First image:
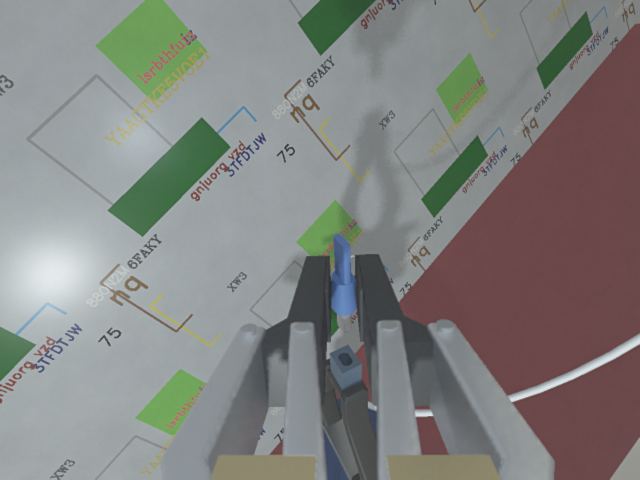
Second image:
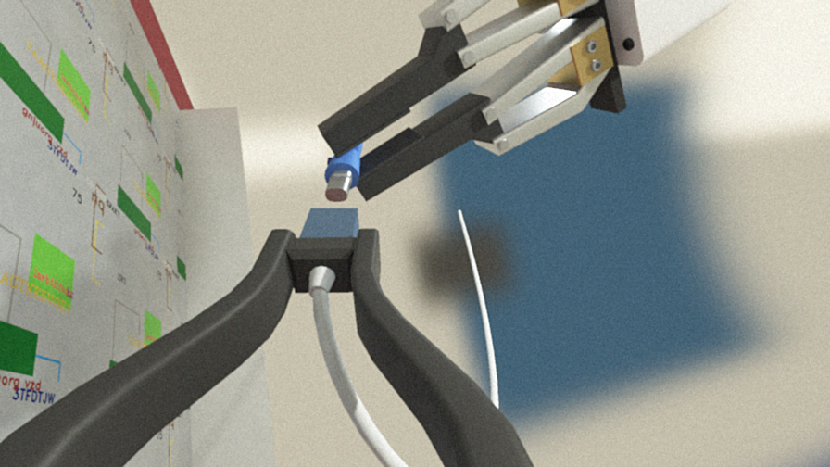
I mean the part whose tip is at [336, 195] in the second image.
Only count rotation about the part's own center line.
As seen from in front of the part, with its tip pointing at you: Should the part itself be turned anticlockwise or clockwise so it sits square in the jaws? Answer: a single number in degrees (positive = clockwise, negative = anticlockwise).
-28
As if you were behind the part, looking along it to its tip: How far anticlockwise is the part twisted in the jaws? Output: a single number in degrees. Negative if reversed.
28
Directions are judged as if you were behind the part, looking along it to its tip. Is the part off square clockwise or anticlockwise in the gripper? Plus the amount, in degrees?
Anticlockwise, 28°
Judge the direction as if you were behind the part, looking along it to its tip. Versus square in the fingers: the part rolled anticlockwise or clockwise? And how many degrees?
Anticlockwise, 28°
